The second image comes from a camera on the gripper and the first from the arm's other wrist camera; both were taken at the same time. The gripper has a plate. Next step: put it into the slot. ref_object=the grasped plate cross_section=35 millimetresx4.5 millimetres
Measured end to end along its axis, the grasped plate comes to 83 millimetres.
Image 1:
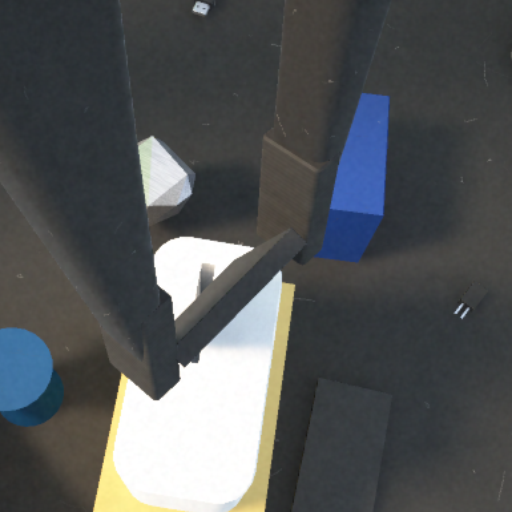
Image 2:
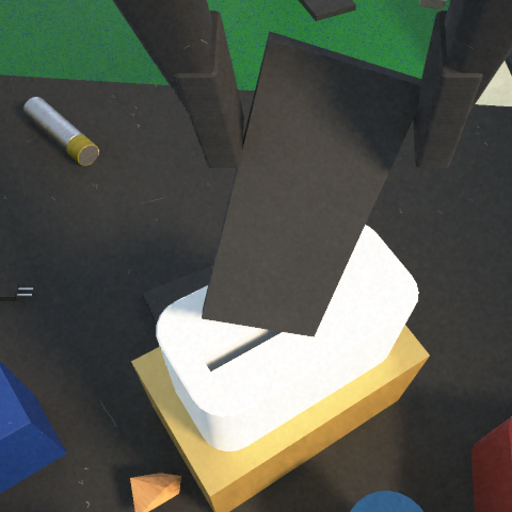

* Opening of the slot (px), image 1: (200, 311)
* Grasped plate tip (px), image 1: (200, 304)
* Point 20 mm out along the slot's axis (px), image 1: (201, 288)
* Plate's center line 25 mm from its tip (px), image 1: (208, 302)
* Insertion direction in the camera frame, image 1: [-0.05, 0.30, 0.95]
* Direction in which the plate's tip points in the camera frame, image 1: [-0.12, -0.06, 0.99]
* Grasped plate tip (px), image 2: (259, 323)
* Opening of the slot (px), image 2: (255, 338)
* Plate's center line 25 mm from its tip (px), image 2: (280, 263)
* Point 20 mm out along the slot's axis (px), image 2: (256, 310)
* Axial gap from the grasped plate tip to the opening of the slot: 10 mm
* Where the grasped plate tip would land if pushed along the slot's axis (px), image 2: (258, 337)
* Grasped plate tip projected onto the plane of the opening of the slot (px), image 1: (199, 315)

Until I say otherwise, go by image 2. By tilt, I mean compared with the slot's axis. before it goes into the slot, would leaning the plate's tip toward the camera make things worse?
yes

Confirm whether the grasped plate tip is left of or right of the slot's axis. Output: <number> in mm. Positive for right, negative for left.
1

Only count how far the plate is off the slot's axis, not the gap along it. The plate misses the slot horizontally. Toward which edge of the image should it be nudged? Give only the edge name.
left

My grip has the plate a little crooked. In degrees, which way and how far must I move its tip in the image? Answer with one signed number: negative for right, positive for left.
-12°

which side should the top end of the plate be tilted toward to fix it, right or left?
left

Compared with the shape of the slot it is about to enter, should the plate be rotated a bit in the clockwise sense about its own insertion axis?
No

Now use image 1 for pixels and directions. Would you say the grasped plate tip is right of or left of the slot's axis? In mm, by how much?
0 mm

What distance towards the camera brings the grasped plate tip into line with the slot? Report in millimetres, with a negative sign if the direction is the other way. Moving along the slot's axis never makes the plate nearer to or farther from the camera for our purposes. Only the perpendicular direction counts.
-1

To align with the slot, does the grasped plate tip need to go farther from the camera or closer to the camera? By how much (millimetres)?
1 mm farther
